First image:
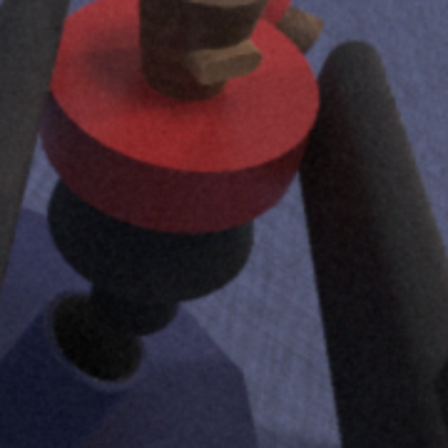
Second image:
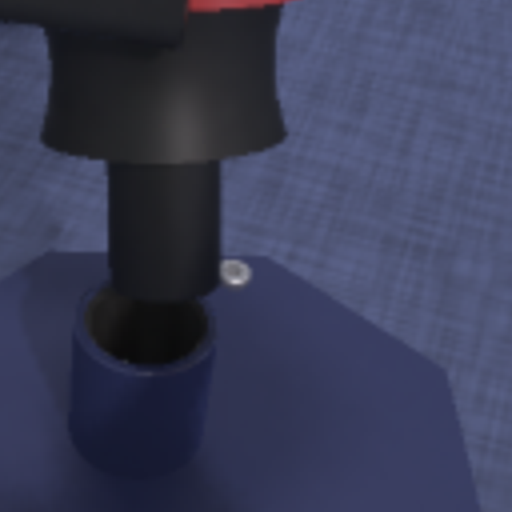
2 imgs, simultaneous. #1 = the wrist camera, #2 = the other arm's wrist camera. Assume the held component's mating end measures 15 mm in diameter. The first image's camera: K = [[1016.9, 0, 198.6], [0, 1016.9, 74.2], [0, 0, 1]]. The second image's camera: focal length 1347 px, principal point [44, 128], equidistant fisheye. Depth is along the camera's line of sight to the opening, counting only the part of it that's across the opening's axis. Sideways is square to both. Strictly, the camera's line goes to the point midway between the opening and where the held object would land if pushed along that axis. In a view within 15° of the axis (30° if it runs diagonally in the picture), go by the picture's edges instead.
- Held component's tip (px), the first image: [134, 300]
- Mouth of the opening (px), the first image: [97, 337]
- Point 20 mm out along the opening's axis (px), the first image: [161, 264]
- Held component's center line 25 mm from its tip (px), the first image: [156, 198]
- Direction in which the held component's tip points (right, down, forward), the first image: [-0.17, 0.76, 0.63]
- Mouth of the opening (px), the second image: [146, 320]
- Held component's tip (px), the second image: [165, 284]
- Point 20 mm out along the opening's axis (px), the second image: [156, 210]
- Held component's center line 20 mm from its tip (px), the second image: [163, 138]
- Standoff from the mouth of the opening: 8.8 mm
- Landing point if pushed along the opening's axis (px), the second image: [160, 331]
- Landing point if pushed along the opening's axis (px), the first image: [106, 331]

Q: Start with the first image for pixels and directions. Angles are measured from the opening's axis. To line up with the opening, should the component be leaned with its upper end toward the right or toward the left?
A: Its upper end should be leaned toward the right.

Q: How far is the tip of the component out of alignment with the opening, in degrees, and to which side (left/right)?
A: 18 degrees, right

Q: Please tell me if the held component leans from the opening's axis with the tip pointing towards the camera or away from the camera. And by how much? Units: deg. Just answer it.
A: 18° away

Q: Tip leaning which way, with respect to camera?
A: Away from the camera.

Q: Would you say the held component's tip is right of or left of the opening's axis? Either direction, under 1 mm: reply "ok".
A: ok

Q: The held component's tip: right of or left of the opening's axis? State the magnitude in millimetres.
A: 0.6 mm right

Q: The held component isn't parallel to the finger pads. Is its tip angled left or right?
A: Right

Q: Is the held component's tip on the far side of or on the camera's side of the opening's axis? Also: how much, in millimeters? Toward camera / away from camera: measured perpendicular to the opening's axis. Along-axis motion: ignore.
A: 2.7 mm to the far side

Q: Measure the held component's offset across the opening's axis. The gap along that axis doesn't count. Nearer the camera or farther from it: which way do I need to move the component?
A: Nearer the camera.
